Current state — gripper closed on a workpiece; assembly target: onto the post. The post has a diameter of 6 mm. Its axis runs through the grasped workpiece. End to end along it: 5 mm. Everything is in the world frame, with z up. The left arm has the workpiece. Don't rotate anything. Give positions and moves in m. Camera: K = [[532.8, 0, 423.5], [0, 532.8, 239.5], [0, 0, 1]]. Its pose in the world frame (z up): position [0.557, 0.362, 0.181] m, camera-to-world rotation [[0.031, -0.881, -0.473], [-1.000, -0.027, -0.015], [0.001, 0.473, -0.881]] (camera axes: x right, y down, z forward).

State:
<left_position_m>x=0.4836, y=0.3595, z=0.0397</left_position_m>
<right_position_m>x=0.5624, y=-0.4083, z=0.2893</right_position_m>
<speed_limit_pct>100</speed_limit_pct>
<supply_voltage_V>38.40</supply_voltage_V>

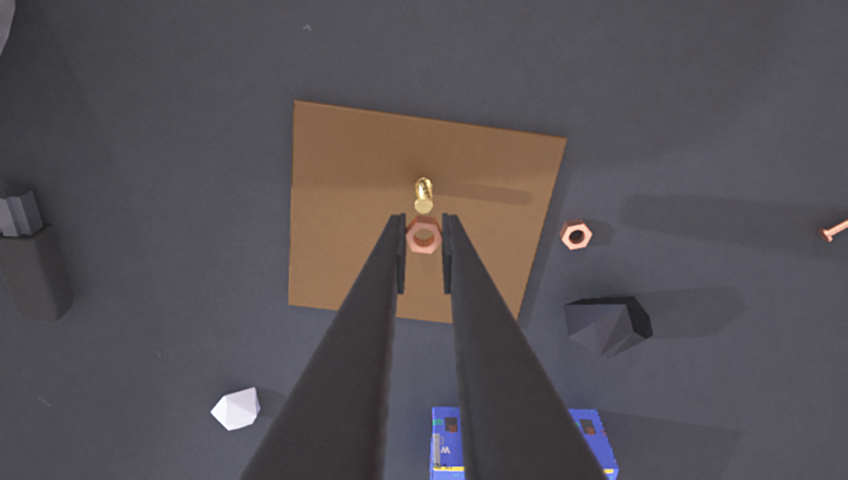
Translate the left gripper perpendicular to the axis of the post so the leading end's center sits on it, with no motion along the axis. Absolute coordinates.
x=0.4835, y=0.3596, z=0.0397
